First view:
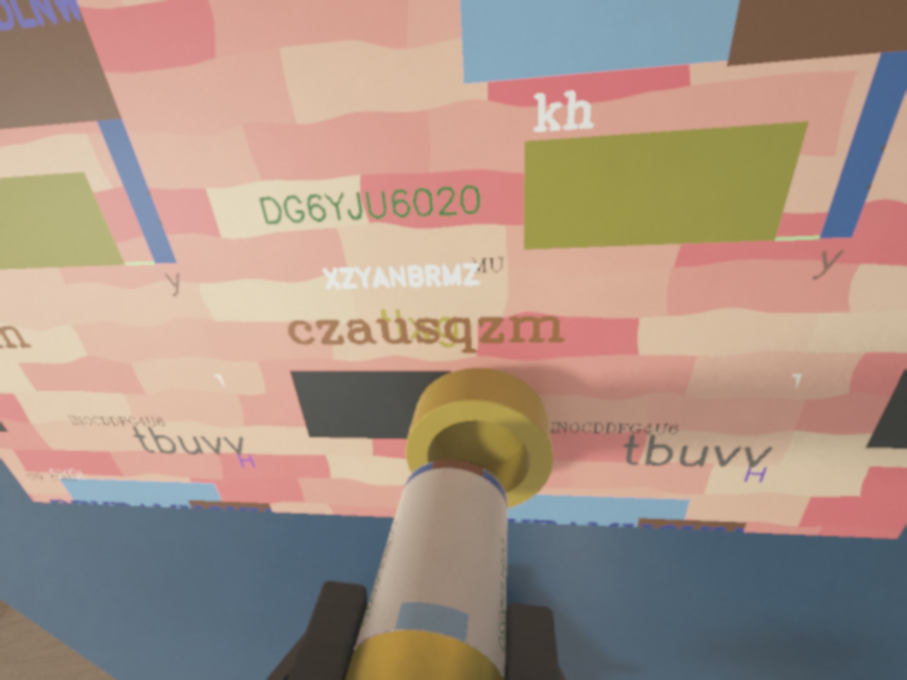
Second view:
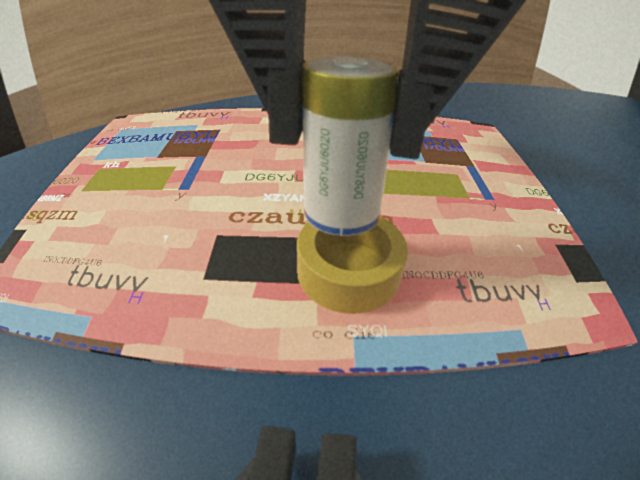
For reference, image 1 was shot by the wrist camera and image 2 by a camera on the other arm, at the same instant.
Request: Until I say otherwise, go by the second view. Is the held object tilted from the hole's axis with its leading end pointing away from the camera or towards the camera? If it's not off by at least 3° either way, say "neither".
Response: neither
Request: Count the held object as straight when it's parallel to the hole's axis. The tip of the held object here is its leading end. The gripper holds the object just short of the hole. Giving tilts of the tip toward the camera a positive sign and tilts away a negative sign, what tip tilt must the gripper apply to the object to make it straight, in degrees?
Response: -2°
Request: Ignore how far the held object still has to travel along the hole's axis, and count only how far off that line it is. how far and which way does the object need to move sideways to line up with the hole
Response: 5.0 mm right
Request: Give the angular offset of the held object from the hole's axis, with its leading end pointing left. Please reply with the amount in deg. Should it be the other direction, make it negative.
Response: -1
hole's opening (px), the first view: (477, 461)
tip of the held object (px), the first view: (454, 498)
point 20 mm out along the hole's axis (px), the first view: (473, 522)
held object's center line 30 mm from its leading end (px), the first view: (435, 623)
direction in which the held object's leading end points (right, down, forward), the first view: [0.13, -0.44, 0.89]
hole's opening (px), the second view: (353, 242)
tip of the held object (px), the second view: (342, 211)
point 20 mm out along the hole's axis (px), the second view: (358, 198)
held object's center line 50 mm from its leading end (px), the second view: (350, 65)
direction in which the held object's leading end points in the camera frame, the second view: [-0.02, 0.76, 0.65]
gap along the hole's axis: 13.8 mm
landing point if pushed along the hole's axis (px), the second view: (339, 241)
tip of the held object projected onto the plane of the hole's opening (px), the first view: (460, 459)
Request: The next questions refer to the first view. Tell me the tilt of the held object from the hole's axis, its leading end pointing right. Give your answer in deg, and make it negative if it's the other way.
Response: 1
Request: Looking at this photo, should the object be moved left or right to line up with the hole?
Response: It should be moved right.
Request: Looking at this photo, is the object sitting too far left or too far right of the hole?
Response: It's sitting too far left.
